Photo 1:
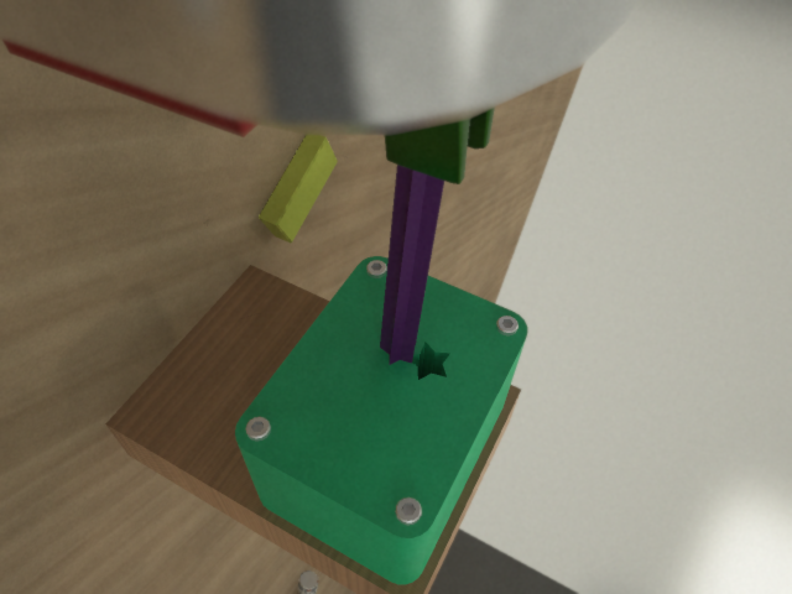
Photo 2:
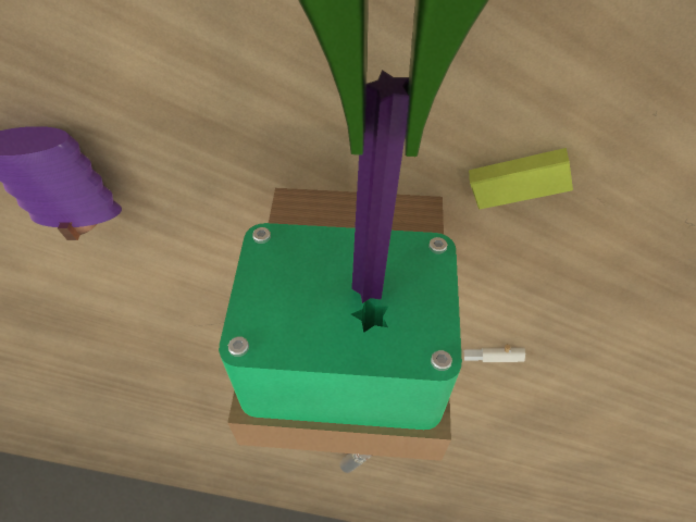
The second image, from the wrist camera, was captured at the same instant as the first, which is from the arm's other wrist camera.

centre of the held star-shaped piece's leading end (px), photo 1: [398, 351]
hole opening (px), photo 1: [429, 361]
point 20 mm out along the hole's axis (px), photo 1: [435, 313]
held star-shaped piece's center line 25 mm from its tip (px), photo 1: [407, 288]
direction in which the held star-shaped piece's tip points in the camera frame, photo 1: [-0.06, 0.61, 0.79]
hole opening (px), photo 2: [371, 315]
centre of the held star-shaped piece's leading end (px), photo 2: [368, 290]
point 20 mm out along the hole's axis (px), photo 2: [374, 274]
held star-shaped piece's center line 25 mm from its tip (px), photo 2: [373, 240]
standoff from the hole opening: 0.03 cm
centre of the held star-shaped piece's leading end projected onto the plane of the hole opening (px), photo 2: [368, 291]
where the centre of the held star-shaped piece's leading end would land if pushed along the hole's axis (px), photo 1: [398, 352]
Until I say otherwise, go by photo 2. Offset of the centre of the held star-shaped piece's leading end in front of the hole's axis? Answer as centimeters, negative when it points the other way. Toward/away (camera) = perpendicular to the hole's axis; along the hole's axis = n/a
-0.78
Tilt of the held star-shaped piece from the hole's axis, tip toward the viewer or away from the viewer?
away
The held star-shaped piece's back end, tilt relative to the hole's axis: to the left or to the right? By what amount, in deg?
1 degree right
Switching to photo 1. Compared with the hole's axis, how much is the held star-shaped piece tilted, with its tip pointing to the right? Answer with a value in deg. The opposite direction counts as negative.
-3
